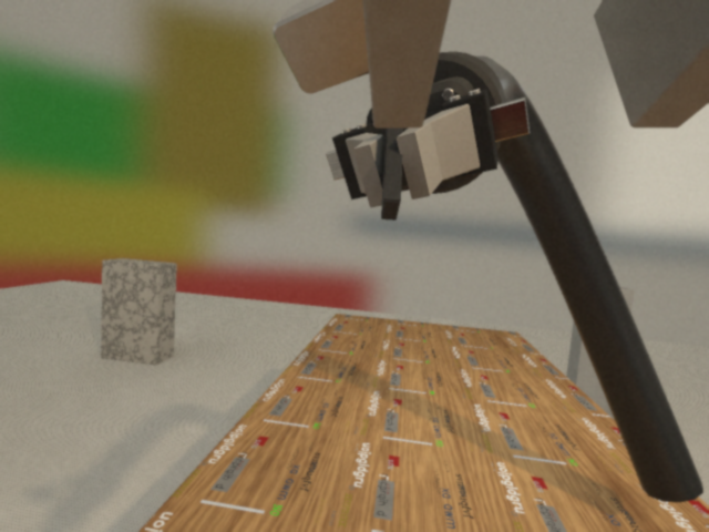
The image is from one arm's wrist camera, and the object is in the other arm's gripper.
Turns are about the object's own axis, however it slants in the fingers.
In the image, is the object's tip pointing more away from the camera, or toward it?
Toward
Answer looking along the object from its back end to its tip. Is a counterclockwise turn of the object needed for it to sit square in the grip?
No
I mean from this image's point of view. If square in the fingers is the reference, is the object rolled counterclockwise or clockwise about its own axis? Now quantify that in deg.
Clockwise, 27 degrees
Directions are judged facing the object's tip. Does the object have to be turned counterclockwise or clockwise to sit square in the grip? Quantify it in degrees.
Counterclockwise, 27 degrees
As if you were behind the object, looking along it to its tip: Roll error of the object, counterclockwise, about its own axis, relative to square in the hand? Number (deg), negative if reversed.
27
